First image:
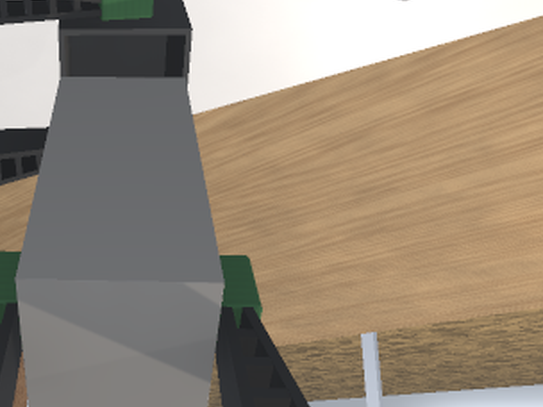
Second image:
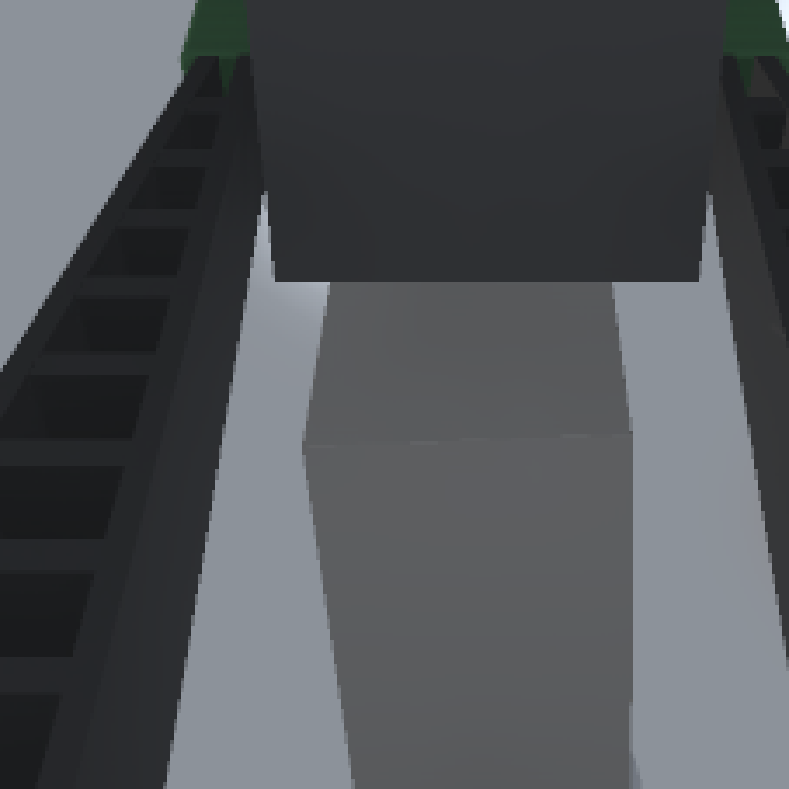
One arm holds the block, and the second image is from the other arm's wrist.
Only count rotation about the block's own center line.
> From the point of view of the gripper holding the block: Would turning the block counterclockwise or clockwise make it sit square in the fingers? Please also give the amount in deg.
0 degrees
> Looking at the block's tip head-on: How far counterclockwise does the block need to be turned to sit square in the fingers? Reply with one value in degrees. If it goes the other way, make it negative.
0
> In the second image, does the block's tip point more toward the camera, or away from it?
toward
